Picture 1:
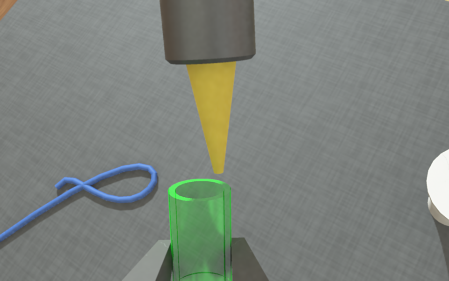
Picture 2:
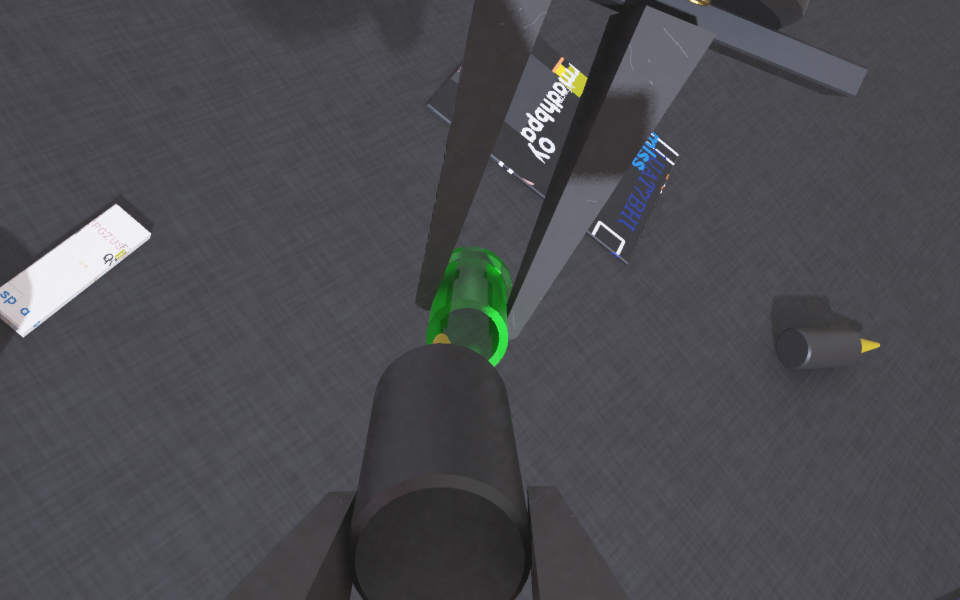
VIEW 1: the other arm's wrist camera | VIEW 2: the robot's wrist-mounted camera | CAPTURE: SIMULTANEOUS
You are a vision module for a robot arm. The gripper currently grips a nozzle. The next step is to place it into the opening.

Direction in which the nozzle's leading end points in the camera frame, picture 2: [-0.04, -0.32, 0.95]
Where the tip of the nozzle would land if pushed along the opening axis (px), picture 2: [442, 331]
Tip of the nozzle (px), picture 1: [218, 172]
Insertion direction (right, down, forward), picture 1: [0.01, 0.97, 0.24]
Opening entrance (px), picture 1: [199, 189]
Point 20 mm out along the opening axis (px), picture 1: [197, 108]
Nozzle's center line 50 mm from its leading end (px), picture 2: [440, 481]
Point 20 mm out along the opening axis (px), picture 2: [464, 381]
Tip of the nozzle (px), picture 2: [441, 339]
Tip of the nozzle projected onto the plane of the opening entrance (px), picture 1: [218, 188]

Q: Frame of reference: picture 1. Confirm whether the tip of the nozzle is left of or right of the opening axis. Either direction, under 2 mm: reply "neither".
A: Right

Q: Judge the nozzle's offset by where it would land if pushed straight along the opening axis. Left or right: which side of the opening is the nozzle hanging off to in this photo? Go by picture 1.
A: right
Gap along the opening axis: 4.2 mm
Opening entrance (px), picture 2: [467, 338]
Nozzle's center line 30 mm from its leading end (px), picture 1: [209, 46]

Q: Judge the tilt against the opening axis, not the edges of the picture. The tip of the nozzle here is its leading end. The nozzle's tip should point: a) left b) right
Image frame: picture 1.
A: a

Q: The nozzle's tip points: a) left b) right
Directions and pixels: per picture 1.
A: b

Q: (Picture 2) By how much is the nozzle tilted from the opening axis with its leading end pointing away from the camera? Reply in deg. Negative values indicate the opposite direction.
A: 0
